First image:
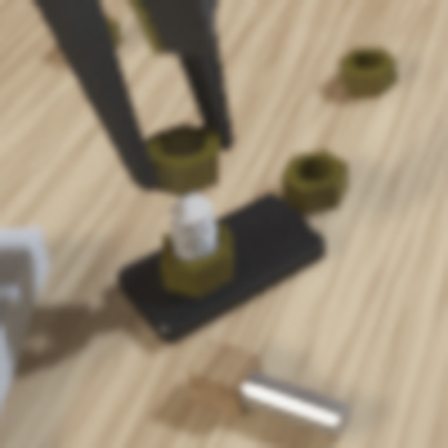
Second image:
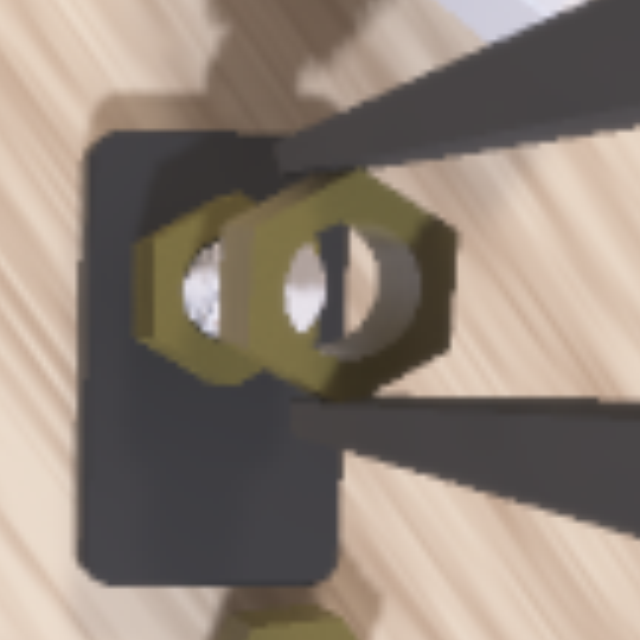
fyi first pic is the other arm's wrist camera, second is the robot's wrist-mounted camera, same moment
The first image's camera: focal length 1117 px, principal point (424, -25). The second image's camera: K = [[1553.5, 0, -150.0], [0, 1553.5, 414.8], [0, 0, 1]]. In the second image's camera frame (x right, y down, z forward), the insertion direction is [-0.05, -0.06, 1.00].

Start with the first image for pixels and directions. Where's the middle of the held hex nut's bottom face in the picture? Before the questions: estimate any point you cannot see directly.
(184, 175)
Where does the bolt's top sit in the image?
(189, 208)
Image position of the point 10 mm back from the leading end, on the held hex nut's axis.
(182, 145)
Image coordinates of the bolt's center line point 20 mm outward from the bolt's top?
(181, 151)
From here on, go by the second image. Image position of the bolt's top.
(274, 286)
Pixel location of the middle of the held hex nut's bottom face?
(314, 282)
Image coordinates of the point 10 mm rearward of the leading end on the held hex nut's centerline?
(352, 289)
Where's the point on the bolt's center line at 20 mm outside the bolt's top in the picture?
(343, 281)
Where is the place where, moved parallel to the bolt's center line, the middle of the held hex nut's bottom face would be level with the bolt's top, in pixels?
(275, 285)
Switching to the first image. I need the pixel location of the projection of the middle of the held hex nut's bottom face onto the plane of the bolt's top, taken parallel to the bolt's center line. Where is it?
(189, 208)
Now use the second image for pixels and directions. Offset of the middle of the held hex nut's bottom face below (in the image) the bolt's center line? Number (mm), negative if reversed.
-0.1
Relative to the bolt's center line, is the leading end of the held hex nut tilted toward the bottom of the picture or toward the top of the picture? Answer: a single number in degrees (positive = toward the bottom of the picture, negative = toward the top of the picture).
-5
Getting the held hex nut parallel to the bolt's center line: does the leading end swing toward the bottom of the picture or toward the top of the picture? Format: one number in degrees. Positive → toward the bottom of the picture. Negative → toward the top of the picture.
5
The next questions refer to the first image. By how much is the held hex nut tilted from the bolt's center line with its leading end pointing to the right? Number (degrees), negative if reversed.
-5
